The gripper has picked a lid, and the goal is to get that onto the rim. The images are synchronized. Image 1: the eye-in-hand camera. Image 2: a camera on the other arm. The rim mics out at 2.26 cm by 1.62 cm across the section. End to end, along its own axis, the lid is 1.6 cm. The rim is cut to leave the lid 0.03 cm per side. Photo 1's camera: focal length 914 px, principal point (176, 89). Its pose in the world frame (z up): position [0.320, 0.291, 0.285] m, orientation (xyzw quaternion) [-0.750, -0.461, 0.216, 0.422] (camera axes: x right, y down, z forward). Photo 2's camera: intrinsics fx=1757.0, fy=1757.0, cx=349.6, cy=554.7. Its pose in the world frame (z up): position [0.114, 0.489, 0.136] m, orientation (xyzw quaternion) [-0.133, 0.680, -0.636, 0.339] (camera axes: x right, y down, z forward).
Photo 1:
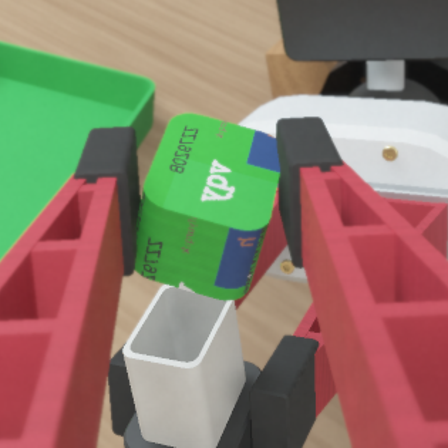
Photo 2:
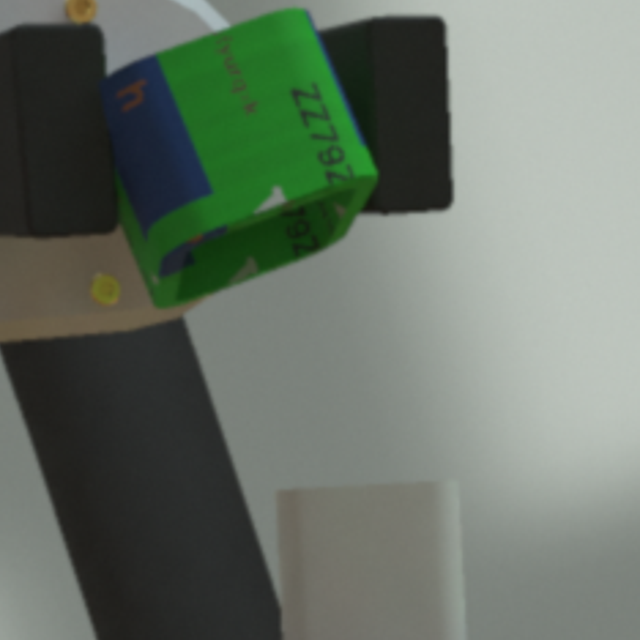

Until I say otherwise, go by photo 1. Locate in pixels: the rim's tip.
(179, 322)
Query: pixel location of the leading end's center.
(199, 237)
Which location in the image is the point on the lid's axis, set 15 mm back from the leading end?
(215, 173)
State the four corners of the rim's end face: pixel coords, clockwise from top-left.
(164, 281), (236, 291), (196, 370), (118, 355)
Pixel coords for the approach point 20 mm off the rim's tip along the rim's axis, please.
(164, 240)
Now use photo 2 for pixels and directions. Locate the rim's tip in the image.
(366, 490)
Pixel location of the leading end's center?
(261, 247)
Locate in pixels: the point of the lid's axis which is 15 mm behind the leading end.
(201, 102)
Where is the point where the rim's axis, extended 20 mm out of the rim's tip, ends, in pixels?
(354, 276)
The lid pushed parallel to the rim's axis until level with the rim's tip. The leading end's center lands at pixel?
(275, 496)
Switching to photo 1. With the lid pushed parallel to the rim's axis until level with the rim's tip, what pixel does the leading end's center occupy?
(216, 337)
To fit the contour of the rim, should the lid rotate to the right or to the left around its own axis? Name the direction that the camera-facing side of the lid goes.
Left
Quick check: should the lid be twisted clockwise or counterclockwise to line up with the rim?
clockwise
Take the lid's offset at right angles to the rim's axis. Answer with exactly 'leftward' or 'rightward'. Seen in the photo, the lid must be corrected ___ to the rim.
leftward
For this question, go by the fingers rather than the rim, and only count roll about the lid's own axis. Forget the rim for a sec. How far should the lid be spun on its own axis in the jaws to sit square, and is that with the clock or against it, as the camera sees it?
13 degrees against the clock
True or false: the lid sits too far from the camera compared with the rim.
False
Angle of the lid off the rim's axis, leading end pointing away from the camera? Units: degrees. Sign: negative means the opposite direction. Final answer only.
10
